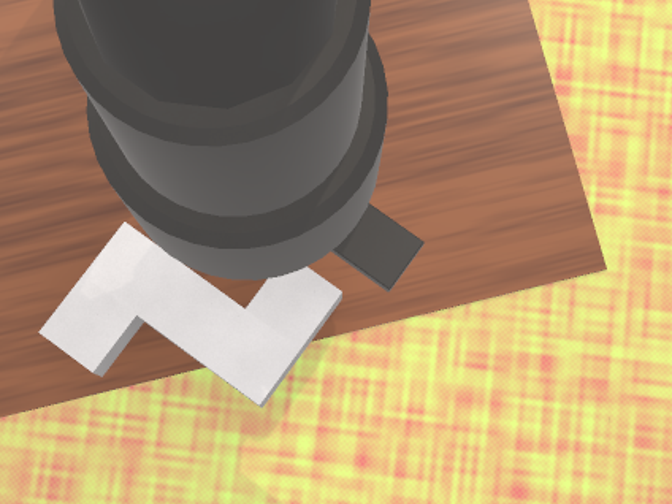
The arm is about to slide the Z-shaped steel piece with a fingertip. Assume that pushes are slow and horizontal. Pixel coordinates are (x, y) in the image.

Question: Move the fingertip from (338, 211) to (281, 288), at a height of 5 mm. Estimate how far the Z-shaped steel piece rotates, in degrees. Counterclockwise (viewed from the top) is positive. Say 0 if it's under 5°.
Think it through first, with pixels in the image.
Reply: In the image, it goes mostly down.
The center of mass is at (193, 315).
The push's line passes right of the center of mass.
Pushing down, right of the center of mass, turns it clockwise.
Answer: -8
